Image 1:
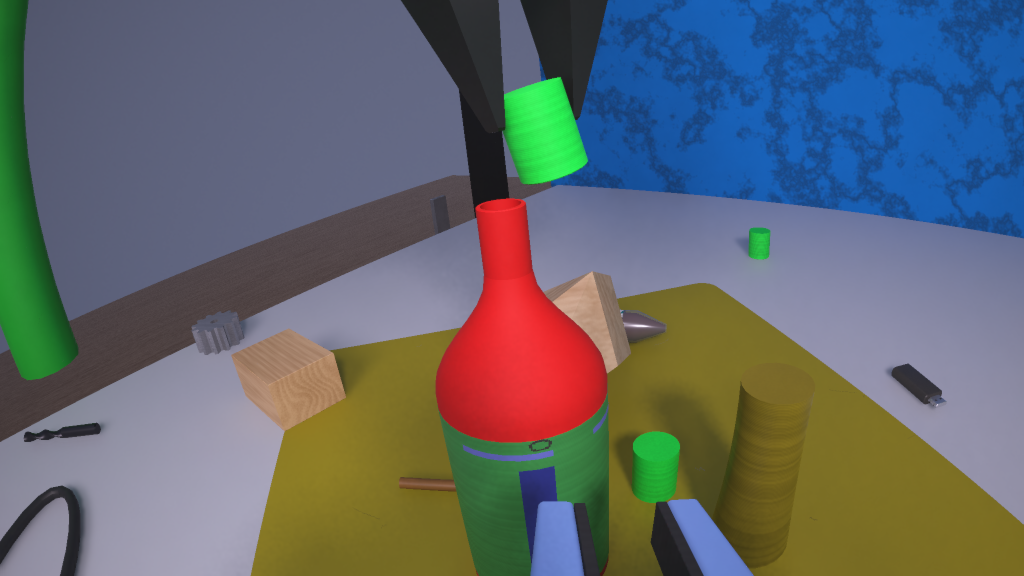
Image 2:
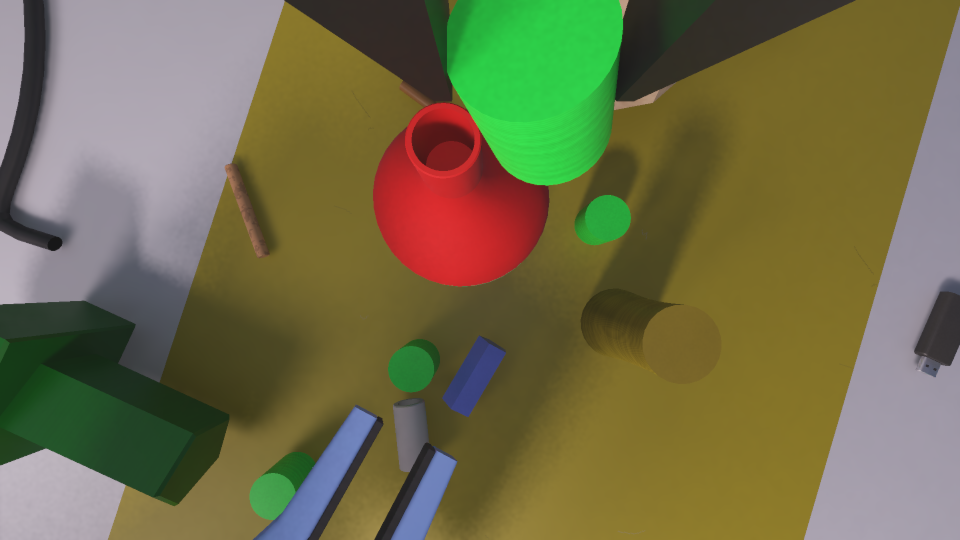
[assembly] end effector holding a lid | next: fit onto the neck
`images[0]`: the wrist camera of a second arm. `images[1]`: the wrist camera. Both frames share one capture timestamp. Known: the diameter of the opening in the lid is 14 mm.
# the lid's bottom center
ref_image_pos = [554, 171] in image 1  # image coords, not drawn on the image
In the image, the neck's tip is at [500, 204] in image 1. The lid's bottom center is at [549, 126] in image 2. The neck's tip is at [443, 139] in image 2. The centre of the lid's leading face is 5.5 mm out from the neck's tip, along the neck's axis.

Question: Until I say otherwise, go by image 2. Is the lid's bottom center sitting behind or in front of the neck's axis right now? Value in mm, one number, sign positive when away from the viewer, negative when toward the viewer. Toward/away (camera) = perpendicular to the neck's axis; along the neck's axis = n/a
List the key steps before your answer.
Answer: Image 2: bottom at [549, 126], neck at [443, 139]
Image 1: bottom at [554, 171], neck at [500, 204]
Let g be the gap along the axis, d the offset away from image 2's camera, and s the offset to the right in image 2
s ≈ 16.5 mm
In image 2 it looks -2.7 mm out along the axis: 0.32 g + 0.89 d - 0.32 s = -2.7
In image 1 it looks 7.1 mm out along the axis: 0.97 g + 0.21 d + 0.09 s = 7.1
Solving: g = 5.6 mm, d = 0.9 mm
Answer: 0.9
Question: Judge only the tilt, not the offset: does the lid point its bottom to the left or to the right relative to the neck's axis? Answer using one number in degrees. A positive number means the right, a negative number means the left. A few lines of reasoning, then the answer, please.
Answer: Bottom at [549, 126]
20 mm back along its center line: [532, 49]
If it were straight, that would be at [575, 59]
The difference has a component of 43.2 px to the left
At about 9.46 px/mm, that's 43.2 / 9.46 = 4.6 mm
Its top leans asin(4.6 / 20) = 13° that way, so its bottom points to the right
Answer: 13
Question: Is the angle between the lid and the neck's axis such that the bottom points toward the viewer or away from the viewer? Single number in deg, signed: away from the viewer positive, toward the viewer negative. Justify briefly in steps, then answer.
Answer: If it were straight, the lid would be seen about 21° from end-on
It's seen about 24° from end-on
Its top leans 24 - 21 = 3° away from the viewer, so its bottom points toward the viewer
Answer: -3
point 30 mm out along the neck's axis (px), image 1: [486, 82]
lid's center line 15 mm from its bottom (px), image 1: [535, 116]
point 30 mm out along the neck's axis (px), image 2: [410, 37]
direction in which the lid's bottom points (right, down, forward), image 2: [0.23, 0.09, 0.97]
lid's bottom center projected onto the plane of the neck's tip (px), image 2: [544, 138]
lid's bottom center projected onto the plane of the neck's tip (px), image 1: [556, 191]
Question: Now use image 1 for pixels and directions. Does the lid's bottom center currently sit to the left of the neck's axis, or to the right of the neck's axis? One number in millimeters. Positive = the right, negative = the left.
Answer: 14.3
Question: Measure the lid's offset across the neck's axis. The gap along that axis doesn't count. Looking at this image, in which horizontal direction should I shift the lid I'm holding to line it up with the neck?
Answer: To the left.
